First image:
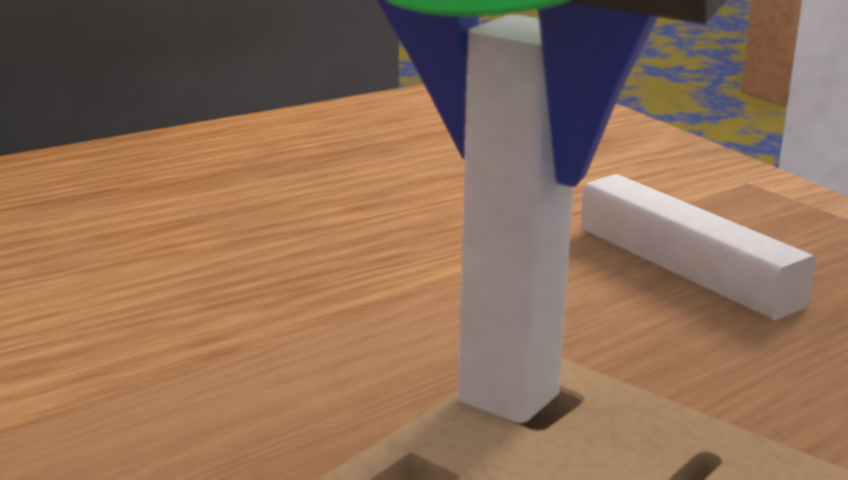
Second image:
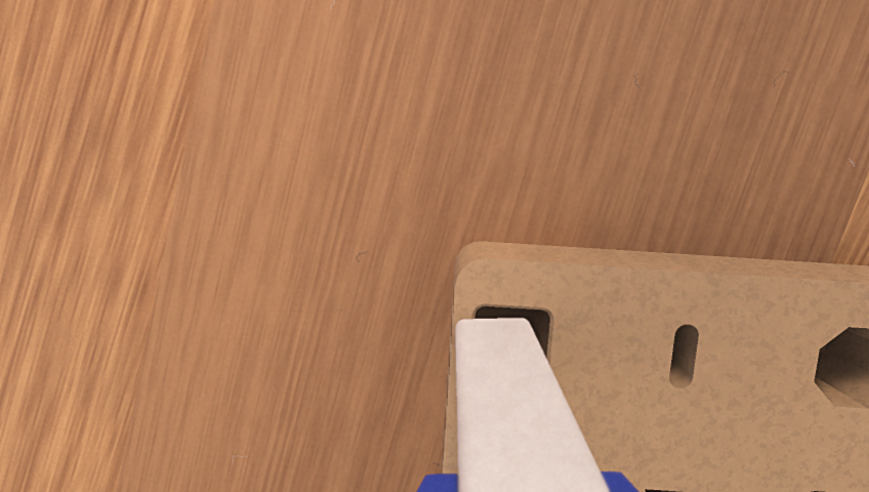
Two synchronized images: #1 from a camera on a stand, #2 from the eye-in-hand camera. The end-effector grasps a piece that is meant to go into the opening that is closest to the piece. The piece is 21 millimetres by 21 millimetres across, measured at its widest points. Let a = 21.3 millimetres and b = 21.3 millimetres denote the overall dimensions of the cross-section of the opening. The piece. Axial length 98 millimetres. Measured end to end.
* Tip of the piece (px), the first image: (508, 394)
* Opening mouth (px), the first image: (529, 399)
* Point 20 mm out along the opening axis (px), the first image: (533, 332)
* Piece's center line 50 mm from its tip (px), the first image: (517, 219)
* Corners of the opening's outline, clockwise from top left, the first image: (472, 401), (520, 371), (585, 397), (539, 431)
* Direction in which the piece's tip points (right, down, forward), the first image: [-0.01, 0.91, 0.40]
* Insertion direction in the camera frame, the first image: [-0.01, 0.92, 0.40]
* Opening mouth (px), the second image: (510, 345)
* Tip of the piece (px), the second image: (493, 354)
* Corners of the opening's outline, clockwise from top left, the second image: (475, 306), (551, 311), (544, 383), (470, 378)
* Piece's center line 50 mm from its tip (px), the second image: (513, 449)
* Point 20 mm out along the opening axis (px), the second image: (519, 372)
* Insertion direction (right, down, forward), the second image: [0.02, -0.15, 0.99]
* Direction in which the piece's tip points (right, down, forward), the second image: [0.02, -0.15, 0.99]
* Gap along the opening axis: 1.1 mm
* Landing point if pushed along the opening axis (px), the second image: (493, 353)
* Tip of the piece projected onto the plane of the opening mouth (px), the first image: (508, 397)
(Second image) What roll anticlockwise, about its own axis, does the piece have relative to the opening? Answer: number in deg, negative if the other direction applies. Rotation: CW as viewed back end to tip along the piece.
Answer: 5
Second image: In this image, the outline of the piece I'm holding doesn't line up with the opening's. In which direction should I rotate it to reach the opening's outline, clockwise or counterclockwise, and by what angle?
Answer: Clockwise, 5°.
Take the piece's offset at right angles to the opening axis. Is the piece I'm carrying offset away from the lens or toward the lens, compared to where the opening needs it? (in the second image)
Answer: It's offset away from the lens.
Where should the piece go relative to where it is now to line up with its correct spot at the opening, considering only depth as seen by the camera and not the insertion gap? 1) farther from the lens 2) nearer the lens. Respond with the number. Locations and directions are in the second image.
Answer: 2
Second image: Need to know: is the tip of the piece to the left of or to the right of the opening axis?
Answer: Left
